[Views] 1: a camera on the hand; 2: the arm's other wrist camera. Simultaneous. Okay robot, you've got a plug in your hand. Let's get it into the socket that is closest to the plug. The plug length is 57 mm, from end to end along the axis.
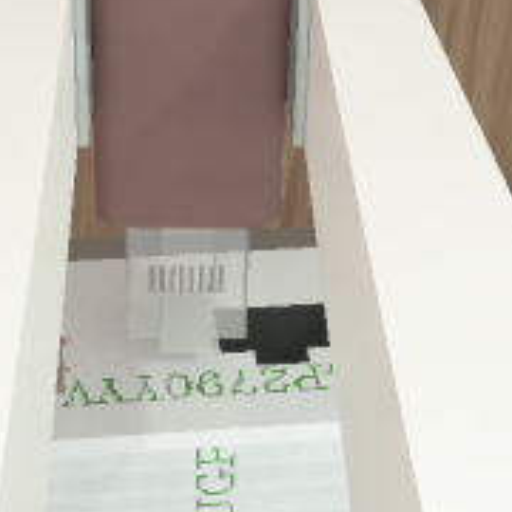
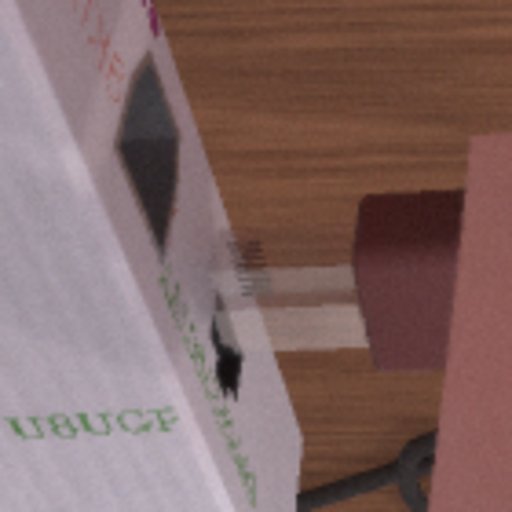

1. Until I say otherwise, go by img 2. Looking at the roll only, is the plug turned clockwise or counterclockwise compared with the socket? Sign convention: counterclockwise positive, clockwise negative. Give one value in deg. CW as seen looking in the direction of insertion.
-5.4
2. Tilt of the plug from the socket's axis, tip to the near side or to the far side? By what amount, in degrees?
far side, 0.7°
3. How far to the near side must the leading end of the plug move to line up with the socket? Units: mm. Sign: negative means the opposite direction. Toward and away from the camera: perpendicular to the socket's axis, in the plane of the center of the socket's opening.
-7
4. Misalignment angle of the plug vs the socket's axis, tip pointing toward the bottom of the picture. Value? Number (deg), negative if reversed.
-1.0
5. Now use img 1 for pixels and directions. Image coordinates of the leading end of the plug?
(186, 318)
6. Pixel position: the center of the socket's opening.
(275, 327)
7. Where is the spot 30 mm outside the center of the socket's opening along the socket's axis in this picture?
(284, 69)
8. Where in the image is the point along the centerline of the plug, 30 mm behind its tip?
(189, 59)
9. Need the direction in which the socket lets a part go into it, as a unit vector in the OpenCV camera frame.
[0.00, 0.89, 0.46]
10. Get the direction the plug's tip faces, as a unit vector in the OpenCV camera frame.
[0.00, 0.88, 0.47]
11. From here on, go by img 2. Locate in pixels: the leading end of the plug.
(225, 291)
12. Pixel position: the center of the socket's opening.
(227, 346)
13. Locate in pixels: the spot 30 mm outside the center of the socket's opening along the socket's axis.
(501, 328)
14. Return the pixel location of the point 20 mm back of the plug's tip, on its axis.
(416, 282)
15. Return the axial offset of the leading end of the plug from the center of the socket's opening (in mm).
2 mm
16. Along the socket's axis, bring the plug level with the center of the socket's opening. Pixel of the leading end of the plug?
(206, 292)
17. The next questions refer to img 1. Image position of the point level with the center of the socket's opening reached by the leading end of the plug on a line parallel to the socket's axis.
(186, 333)
